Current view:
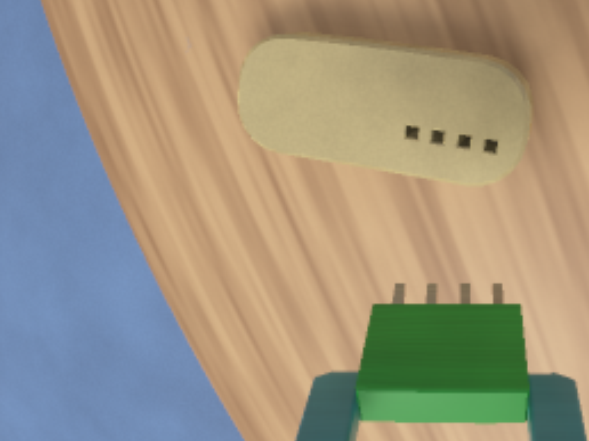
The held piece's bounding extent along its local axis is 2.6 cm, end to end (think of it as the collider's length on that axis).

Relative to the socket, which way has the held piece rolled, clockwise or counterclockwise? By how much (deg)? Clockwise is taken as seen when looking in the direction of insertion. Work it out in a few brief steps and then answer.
Across its tip, its midline runs from [395, 286] to [502, 287]
Matched to the socket, that would run from [395, 281] to [501, 292]
So it's rolled about 7° counterclockwise
So: counterclockwise, 7°
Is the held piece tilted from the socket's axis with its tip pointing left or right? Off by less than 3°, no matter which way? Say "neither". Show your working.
Tip at [448, 287]
20 mm back along its center line: [444, 374]
If it were straight, that would be at [419, 350]
The difference has a component of 23.8 px right
At about 7.53 px/mm, that's 23.8 / 7.53 = 3.2 mm
Its rear end leans asin(3.2 / 20) = 9° that way, so its tip points left
So: left
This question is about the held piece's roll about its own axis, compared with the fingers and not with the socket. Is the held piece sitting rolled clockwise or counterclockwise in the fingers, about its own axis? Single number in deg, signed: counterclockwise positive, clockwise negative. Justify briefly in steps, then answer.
Across its tip, its midline runs from [395, 286] to [502, 287]
Square in the fingers, that would run from [395, 286] to [502, 287]
So it's rolled about 0°
So: 0
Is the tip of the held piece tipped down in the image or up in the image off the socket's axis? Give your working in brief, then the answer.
Tip at [448, 287]
20 mm back along its center line: [444, 374]
If it were straight, that would be at [419, 350]
The difference has a component of 23.5 px down in the image
At about 6.5 px/mm, that's 23.5 / 6.5 = 3.6 mm
Its rear end leans asin(3.6 / 20) = 10° that way, so its tip points up in the image
So: up
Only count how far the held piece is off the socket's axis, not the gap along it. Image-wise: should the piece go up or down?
Up
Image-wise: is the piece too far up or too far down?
Too far down
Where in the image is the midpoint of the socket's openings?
[450, 139]
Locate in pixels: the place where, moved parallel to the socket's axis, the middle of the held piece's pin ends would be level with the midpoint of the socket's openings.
[474, 231]
